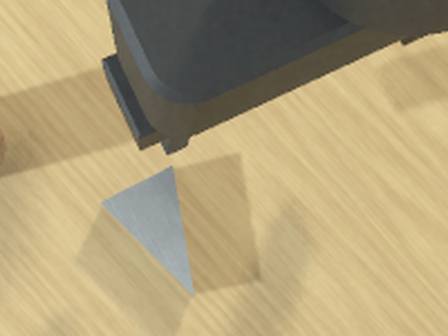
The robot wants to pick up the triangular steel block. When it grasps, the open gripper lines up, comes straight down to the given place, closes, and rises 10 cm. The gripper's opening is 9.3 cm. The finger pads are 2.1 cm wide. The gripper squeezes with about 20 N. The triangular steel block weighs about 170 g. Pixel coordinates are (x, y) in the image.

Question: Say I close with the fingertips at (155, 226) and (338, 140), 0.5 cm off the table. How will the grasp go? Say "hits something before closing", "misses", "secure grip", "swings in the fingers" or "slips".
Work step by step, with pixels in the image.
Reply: Way in: a finger hits the triangular steel block at (143, 206).
Answer: hits something before closing
